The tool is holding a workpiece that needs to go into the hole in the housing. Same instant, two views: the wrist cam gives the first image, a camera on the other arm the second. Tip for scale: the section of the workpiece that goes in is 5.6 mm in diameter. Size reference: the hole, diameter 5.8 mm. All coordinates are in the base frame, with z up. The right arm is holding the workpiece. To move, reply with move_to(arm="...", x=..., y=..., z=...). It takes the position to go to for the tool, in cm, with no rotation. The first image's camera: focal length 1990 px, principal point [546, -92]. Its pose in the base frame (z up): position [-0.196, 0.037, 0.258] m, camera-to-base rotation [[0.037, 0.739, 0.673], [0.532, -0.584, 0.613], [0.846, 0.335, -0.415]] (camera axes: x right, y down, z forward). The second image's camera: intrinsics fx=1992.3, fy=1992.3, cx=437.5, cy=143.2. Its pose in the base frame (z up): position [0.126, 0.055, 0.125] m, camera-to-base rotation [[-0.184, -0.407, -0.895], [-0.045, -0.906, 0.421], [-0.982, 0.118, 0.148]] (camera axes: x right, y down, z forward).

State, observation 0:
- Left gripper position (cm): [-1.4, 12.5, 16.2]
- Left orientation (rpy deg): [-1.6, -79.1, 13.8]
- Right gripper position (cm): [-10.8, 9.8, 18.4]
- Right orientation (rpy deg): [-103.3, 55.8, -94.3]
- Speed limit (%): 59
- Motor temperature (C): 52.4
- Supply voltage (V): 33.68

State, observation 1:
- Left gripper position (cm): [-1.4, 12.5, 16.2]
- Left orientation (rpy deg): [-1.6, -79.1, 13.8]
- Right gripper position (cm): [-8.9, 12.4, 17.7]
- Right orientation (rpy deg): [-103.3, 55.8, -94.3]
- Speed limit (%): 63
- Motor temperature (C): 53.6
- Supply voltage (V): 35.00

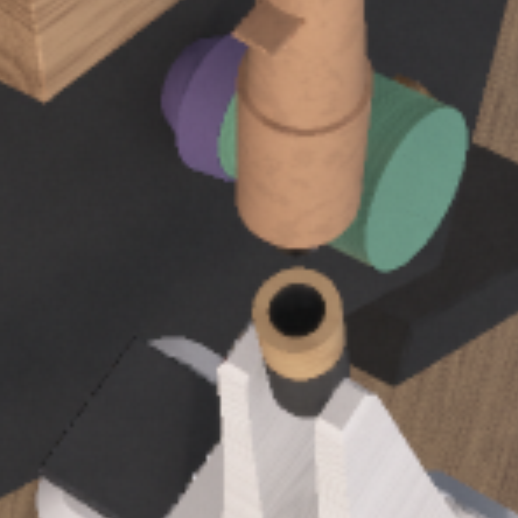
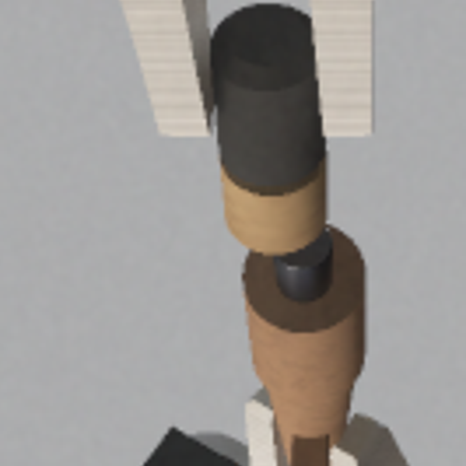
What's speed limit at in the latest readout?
63%

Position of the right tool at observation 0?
[-10.8, 9.8, 18.4]
